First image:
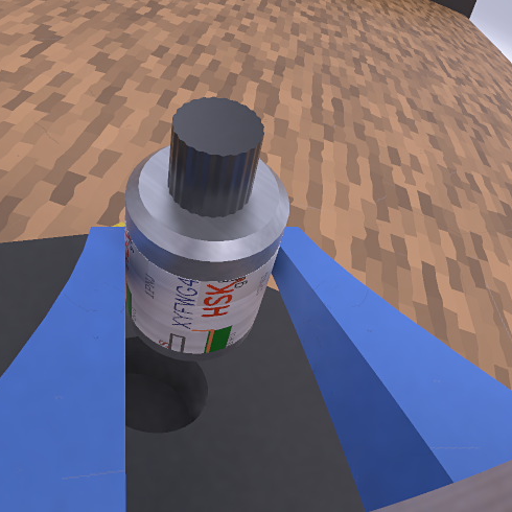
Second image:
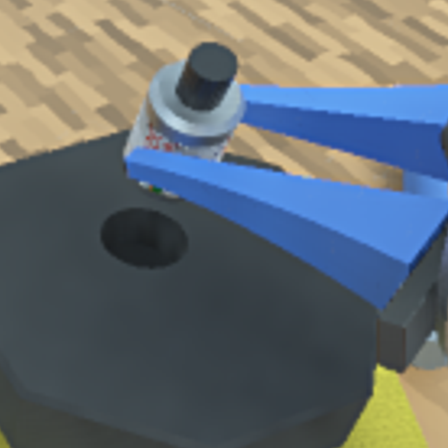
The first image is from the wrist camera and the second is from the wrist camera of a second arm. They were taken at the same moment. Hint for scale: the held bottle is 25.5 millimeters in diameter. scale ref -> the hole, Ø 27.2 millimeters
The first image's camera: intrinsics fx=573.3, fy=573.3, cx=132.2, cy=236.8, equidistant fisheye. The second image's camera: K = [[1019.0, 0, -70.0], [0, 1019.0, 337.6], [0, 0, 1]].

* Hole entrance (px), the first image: [150, 382]
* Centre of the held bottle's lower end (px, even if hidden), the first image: [190, 308]
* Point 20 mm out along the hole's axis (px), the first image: [170, 324]
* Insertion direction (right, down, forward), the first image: [-0.18, 0.76, 0.62]
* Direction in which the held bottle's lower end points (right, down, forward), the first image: [-0.01, 0.64, 0.77]
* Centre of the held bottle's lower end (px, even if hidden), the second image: [164, 169]
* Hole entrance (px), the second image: [143, 237]
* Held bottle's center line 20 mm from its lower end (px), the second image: [184, 126]
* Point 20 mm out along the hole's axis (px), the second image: [156, 187]
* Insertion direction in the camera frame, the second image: [-0.03, 0.66, 0.75]
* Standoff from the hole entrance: 24.7 mm
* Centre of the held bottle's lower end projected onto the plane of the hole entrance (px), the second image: [148, 232]
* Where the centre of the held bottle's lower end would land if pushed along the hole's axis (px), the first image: [163, 381]
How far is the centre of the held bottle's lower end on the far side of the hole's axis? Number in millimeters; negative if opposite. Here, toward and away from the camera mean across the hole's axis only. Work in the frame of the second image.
2.9
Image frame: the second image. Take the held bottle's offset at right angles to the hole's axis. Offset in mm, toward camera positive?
-2.9 mm
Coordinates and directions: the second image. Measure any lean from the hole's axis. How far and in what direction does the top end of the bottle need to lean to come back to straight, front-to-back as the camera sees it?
14° away from the camera
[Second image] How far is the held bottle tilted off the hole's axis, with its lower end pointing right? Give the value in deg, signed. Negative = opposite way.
-6
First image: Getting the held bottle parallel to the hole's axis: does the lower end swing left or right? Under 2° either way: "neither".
Left
